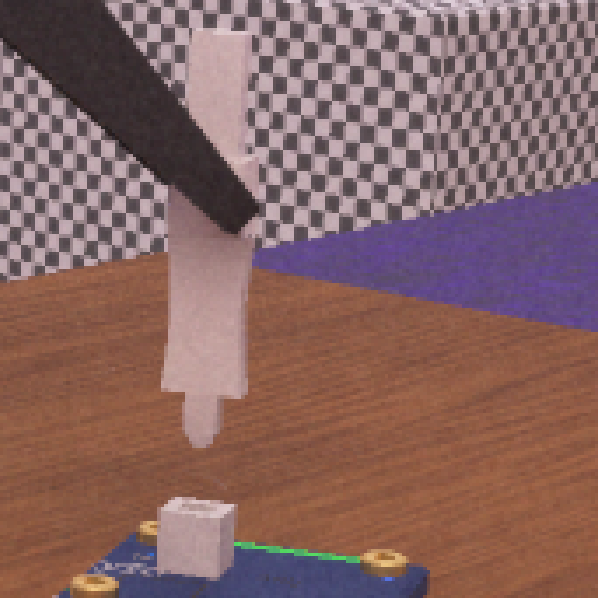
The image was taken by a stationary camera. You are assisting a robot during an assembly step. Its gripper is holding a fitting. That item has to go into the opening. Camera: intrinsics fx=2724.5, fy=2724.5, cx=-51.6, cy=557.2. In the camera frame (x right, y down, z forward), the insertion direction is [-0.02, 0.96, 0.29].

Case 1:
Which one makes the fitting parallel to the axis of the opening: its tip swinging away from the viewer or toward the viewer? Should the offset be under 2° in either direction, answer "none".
none
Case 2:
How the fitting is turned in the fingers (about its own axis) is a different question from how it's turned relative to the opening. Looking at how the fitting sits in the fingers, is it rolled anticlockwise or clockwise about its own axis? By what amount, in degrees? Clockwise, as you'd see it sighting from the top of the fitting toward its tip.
Can't tell exactly from this view: probably between 58° clockwise and 8° clockwise. I'd look again from closer, or from another side.
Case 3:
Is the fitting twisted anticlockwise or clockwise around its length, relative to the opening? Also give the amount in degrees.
Hard to tell from this view: probably between 20° clockwise and 29° anticlockwise. I'd look again from closer, or from another side.
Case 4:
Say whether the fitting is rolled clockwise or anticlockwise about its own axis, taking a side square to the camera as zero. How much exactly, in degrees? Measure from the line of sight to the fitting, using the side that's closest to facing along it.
Unclear from this view: probably between 27° clockwise and 23° anticlockwise. A closer look or another angle would help.
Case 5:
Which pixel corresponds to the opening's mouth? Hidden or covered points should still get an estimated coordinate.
[197, 507]
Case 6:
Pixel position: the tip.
[201, 446]
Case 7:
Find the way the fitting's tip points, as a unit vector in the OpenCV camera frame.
[-0.02, 0.96, 0.29]
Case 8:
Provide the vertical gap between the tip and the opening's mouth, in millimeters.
9 mm
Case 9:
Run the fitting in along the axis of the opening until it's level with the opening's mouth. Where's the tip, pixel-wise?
[198, 507]
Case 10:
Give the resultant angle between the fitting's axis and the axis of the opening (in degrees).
0°
